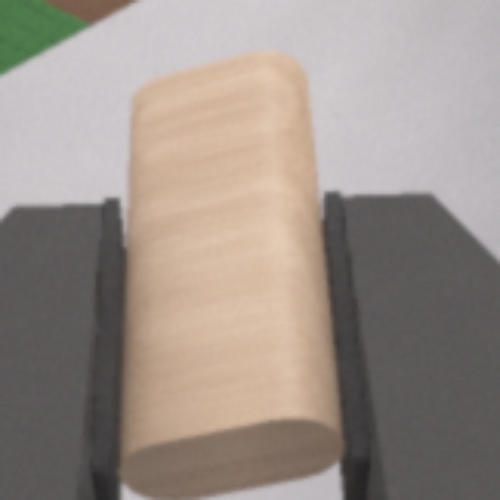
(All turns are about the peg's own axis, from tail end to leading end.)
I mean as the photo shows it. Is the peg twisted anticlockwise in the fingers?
Yes

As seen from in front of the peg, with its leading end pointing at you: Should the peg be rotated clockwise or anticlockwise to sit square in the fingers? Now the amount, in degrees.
17 degrees anticlockwise

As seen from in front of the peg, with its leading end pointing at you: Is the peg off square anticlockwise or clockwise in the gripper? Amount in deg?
17 degrees clockwise
